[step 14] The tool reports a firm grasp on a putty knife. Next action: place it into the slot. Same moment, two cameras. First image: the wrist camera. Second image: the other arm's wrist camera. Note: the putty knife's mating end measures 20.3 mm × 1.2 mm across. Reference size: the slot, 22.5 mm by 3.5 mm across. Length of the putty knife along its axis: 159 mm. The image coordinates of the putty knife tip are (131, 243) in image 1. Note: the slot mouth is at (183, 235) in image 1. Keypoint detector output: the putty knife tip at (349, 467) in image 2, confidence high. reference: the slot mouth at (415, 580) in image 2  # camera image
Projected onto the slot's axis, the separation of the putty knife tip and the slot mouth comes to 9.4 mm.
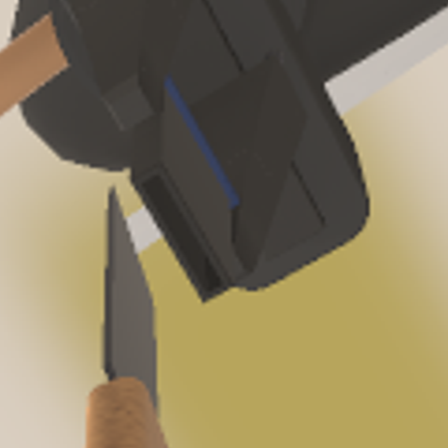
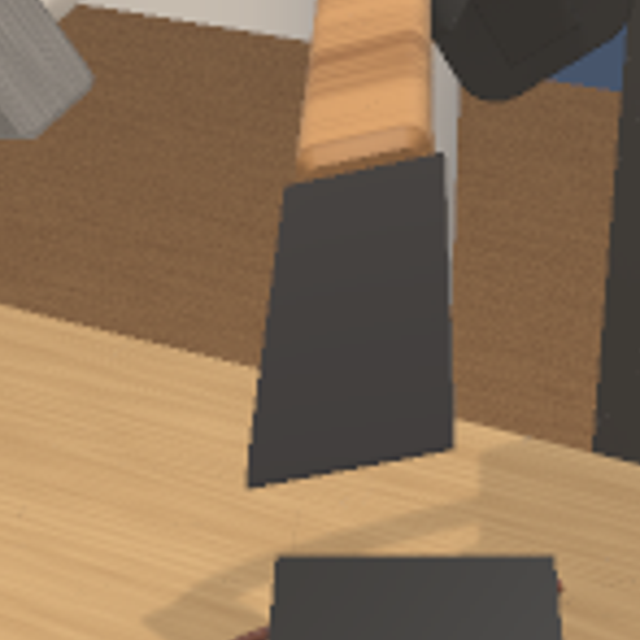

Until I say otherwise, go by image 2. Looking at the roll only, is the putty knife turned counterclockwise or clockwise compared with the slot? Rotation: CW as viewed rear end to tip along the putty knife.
clockwise
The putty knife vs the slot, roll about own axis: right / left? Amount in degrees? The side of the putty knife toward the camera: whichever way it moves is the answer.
12 deg left
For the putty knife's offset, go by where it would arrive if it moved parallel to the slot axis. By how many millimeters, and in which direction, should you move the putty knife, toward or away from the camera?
6.1 mm away from the camera
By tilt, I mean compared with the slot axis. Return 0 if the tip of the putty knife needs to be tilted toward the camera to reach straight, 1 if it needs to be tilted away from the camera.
1
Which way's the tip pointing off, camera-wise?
Toward the camera.
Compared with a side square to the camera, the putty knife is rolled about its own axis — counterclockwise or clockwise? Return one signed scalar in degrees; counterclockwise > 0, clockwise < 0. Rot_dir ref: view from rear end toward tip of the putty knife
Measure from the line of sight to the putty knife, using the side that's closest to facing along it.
-16
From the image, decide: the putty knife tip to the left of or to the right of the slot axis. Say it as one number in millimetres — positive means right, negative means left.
-6.4
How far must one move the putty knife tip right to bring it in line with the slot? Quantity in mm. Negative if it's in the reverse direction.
6.4
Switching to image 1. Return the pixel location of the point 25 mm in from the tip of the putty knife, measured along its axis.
(132, 299)
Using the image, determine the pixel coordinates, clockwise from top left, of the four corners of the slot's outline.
(140, 183), (158, 173), (223, 284), (206, 294)
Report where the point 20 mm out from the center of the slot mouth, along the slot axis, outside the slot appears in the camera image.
(182, 279)
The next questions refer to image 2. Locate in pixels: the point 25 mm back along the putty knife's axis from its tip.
(355, 345)
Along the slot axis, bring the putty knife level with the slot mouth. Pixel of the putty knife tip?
(346, 523)
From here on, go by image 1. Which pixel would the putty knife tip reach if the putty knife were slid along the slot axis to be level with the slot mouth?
(133, 223)
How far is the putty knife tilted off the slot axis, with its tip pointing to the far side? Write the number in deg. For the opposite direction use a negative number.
1
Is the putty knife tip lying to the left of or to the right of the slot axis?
left
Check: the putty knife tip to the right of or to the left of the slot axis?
left
